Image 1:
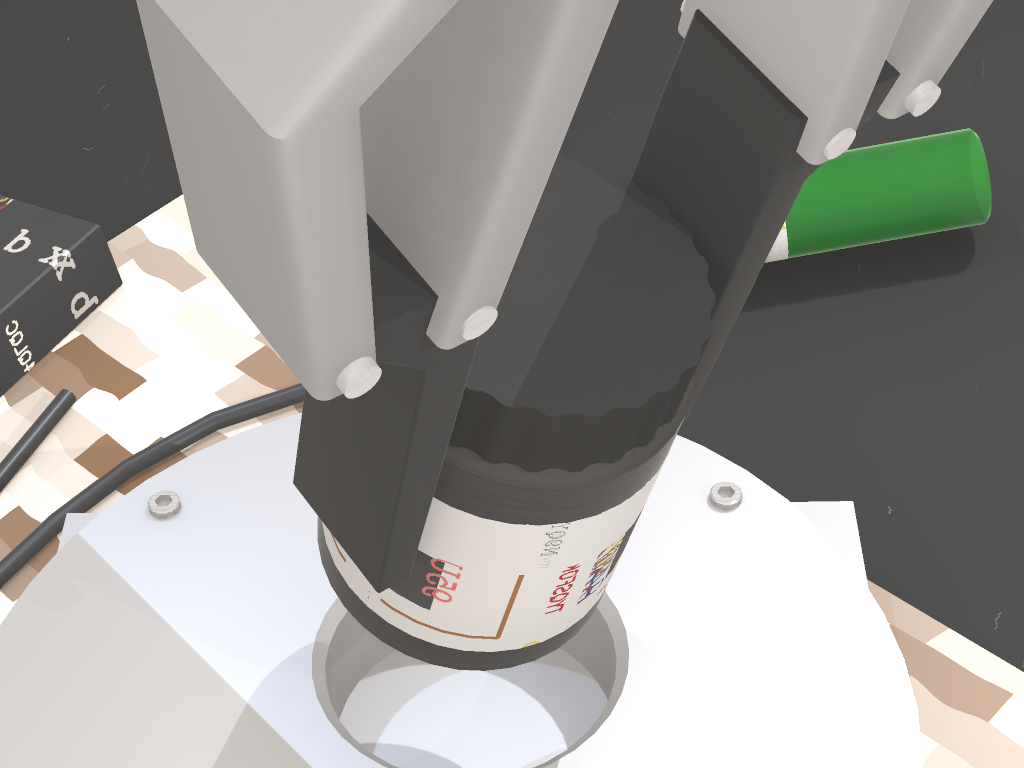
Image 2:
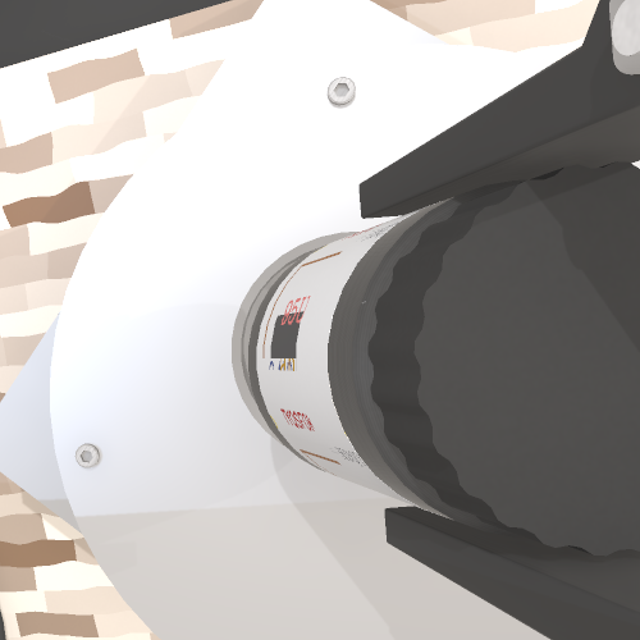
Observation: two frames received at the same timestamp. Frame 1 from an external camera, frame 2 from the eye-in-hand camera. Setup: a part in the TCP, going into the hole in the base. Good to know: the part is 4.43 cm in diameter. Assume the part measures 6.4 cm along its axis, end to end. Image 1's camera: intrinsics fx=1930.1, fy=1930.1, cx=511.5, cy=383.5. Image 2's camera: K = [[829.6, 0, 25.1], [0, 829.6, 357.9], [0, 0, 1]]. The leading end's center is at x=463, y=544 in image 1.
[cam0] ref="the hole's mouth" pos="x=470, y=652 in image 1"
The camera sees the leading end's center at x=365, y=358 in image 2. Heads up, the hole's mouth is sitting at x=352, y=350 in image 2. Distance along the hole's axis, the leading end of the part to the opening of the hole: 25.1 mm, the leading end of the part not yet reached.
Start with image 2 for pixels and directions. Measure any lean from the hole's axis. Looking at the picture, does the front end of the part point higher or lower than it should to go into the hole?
lower

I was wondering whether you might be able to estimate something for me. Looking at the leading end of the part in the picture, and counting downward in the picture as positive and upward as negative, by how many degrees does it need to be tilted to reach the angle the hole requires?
-4°

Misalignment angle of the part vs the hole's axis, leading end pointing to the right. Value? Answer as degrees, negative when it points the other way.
-17

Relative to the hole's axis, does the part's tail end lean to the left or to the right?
right
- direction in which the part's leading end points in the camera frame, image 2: [0.00, 0.00, 1.00]
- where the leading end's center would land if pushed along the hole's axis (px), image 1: x=470, y=653
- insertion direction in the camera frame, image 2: [0.29, -0.07, 0.96]
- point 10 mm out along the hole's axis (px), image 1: x=467, y=611
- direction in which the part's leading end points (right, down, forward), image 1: [-0.19, 0.58, 0.79]
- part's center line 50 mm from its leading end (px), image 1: x=528, y=345
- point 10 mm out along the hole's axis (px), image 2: x=357, y=353
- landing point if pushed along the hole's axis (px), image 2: x=352, y=350
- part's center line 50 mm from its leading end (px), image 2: x=530, y=358

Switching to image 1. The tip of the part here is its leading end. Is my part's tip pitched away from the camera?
Yes.
